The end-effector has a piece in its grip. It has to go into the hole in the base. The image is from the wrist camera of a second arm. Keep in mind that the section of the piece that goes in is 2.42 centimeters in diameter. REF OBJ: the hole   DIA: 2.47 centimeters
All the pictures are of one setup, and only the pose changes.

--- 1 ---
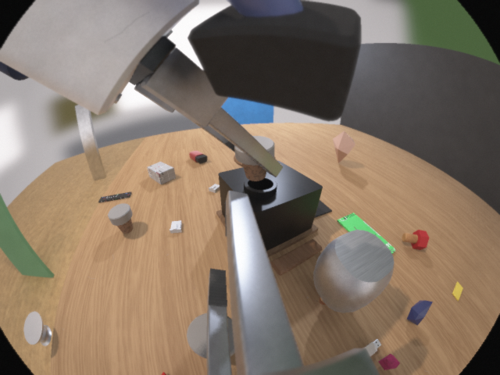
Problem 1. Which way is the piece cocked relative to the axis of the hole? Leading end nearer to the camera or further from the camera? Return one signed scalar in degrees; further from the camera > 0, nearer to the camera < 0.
9
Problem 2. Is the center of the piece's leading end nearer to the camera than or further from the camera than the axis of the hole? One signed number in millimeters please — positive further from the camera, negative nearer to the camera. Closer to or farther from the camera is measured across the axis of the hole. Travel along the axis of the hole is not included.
0
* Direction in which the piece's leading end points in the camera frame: [0.07, 0.77, 0.63]

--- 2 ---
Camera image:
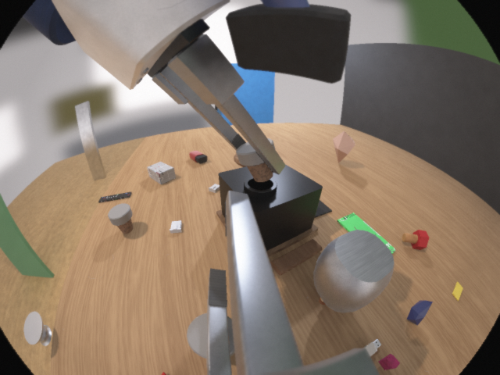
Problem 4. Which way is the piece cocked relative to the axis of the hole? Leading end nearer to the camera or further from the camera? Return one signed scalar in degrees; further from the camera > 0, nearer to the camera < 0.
3
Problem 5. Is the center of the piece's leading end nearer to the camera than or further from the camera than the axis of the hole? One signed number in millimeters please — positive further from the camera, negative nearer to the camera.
3
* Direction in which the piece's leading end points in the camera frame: [0.30, 0.81, 0.51]

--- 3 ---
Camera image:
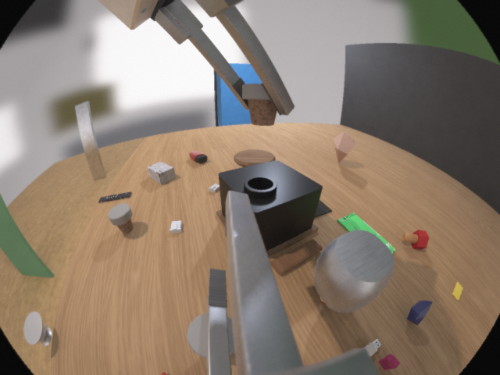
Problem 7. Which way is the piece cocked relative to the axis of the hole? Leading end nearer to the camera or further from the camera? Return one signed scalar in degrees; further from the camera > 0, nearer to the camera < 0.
0
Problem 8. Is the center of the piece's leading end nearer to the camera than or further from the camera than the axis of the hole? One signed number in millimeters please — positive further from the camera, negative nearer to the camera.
0
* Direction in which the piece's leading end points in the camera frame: [0.00, 0.86, 0.51]

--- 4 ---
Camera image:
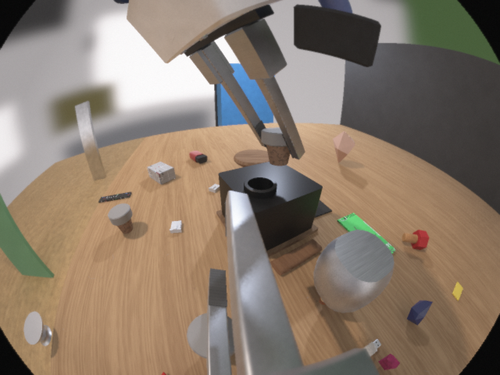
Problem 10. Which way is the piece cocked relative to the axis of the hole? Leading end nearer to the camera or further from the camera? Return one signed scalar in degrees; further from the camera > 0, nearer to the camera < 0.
-2
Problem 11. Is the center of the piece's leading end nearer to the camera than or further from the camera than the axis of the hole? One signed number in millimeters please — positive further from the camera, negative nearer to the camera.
17
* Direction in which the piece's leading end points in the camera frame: [0.04, 0.88, 0.47]

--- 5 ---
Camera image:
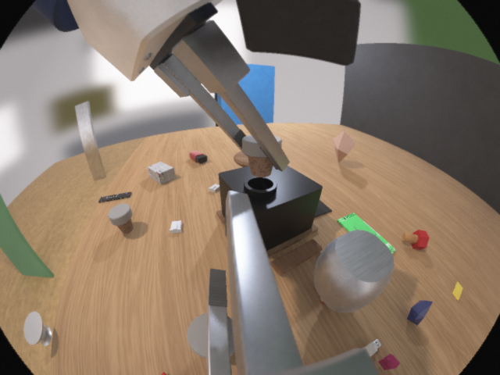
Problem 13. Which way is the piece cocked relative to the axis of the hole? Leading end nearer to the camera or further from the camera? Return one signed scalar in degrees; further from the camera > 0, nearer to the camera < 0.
0
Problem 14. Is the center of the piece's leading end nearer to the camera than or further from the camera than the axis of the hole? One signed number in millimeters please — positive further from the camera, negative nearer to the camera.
0
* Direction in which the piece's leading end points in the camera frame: [0.01, 0.86, 0.51]

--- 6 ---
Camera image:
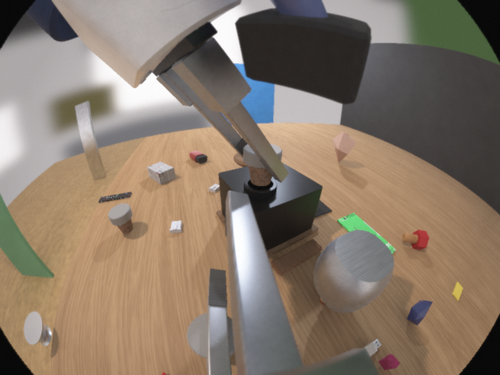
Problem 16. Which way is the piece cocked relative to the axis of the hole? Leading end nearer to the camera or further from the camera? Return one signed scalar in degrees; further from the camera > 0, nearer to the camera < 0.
2
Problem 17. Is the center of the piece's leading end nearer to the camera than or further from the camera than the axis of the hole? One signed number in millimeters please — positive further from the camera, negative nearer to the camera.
0
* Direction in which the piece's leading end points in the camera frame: [-0.02, 0.84, 0.54]

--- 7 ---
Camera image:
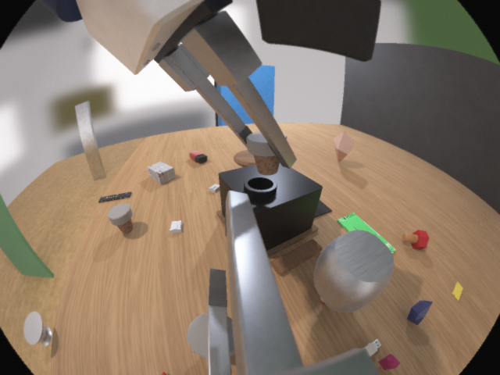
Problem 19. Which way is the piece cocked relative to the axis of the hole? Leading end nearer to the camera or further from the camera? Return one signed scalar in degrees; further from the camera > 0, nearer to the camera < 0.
4
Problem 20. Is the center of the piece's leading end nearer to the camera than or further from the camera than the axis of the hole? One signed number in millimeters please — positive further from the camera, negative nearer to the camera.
0
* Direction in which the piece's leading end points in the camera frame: [0.08, 0.82, 0.57]

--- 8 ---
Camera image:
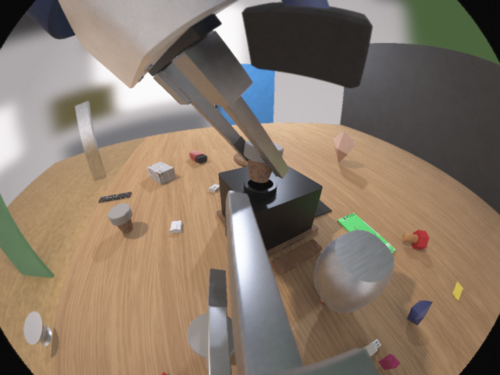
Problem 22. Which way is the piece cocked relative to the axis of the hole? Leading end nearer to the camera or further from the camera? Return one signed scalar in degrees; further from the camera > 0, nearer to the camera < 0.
-2
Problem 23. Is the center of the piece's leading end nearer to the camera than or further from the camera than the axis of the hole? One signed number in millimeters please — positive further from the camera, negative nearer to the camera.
-1
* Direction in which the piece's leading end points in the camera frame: [-0.13, 0.87, 0.48]
